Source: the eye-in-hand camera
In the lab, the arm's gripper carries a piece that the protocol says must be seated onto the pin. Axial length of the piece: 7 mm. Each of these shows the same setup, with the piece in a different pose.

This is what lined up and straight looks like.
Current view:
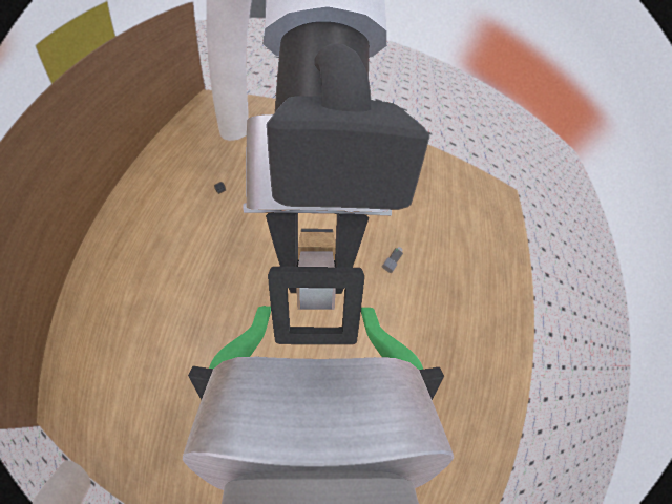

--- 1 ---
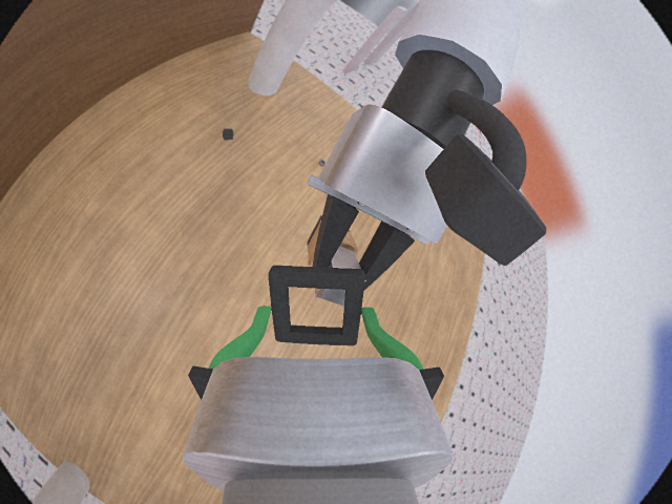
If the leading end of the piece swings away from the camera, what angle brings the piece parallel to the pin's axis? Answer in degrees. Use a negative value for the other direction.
-4
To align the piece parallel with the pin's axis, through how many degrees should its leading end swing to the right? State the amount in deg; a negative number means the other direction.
-6
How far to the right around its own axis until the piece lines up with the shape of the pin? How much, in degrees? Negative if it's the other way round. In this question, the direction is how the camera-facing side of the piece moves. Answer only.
25
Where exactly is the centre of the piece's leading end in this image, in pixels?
(316, 305)
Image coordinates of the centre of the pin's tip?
(341, 290)

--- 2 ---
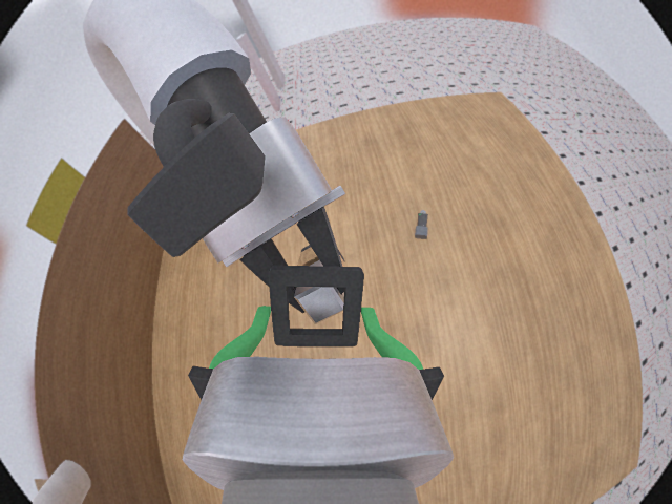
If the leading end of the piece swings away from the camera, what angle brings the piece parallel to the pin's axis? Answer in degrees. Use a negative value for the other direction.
-1
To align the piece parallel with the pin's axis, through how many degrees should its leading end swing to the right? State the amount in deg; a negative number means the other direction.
2
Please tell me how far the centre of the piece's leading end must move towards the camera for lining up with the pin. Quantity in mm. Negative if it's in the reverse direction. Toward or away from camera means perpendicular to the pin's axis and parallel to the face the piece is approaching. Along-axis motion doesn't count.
-2.7
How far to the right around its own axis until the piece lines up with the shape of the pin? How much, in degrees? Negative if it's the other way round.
-32
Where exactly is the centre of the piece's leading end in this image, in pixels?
(316, 306)
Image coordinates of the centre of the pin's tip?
(320, 304)
